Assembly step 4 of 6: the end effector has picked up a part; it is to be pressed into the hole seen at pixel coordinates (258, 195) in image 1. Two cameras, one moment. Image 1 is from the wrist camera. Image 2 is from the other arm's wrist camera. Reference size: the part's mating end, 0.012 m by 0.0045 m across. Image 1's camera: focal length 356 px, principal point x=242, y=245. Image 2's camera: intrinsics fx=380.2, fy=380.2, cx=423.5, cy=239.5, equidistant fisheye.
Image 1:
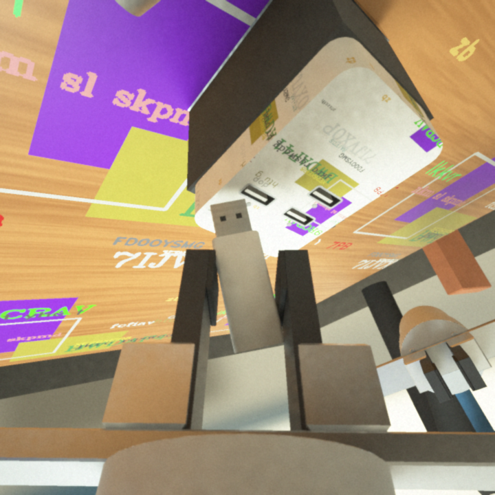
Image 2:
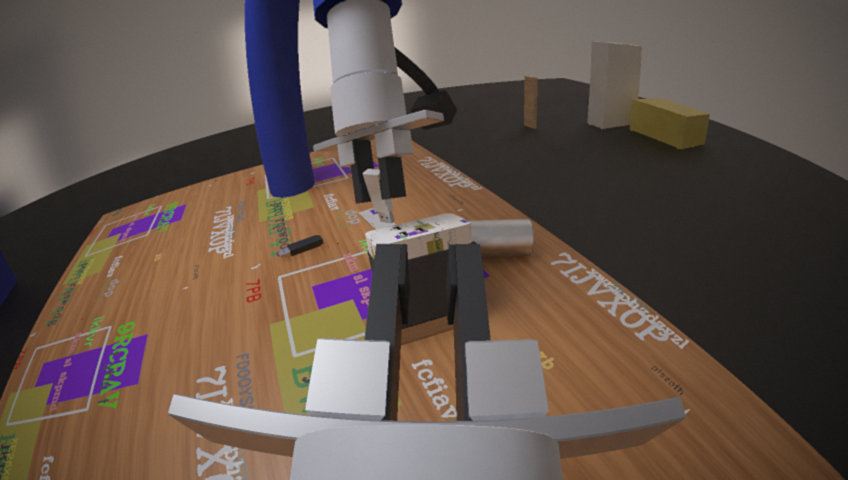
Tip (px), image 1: x=227, y=204
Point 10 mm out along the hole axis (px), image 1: x=260, y=217
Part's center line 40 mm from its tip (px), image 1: x=253, y=322
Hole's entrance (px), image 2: x=397, y=228
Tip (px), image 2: x=387, y=221
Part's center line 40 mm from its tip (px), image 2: x=375, y=180
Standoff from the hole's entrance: 5 mm
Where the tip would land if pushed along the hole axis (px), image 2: x=388, y=227
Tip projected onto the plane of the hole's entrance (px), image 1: x=226, y=192

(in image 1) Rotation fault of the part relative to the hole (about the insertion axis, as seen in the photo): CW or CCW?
CCW

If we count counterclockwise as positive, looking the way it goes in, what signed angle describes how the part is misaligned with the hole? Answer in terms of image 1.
39°

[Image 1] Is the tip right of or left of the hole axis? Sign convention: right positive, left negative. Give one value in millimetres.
-11

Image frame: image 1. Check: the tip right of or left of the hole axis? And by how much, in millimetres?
Left, 11 mm

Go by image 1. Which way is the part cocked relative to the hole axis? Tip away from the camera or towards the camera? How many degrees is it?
Towards, 19°

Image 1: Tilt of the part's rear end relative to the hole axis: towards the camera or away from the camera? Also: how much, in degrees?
Away, 19°

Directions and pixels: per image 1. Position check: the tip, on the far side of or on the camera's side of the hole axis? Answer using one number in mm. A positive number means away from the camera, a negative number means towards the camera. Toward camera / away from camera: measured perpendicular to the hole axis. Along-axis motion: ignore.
-3

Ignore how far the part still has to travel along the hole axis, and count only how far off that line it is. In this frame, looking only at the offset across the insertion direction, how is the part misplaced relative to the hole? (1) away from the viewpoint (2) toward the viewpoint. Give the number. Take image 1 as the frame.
2

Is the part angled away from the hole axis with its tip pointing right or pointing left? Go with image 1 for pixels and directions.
Left

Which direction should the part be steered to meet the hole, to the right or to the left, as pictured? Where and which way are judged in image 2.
It should be steered to the right.

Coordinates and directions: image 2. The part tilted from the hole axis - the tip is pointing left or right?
Right

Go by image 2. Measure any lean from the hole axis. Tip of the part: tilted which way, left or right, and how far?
5° to the right
